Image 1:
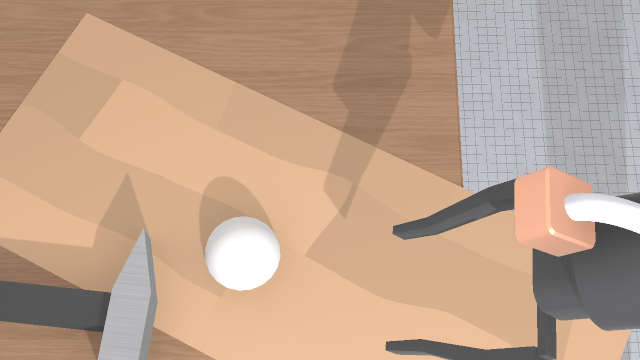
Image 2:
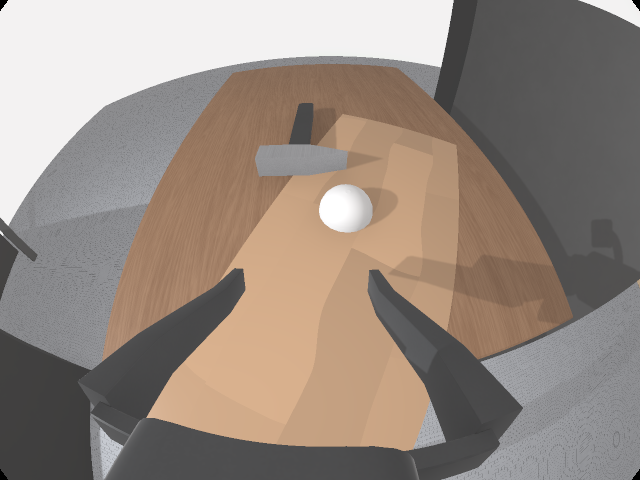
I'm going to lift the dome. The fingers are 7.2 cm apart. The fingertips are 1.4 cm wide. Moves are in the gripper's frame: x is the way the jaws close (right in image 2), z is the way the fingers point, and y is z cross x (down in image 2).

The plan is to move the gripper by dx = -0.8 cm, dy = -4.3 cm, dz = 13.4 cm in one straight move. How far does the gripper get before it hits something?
About 10.2 cm

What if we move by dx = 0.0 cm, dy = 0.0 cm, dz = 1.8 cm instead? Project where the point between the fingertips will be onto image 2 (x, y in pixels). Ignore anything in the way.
(307, 269)

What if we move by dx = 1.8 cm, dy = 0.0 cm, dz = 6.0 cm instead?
(332, 250)

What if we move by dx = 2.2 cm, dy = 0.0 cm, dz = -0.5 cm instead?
(345, 285)

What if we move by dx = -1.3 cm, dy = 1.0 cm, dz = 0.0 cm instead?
(284, 296)

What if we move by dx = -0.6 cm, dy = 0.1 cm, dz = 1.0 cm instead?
(296, 276)

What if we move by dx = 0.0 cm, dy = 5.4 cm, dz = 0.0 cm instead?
(307, 353)

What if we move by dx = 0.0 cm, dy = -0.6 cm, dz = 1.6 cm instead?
(306, 261)

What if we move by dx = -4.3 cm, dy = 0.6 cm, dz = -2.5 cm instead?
(220, 308)
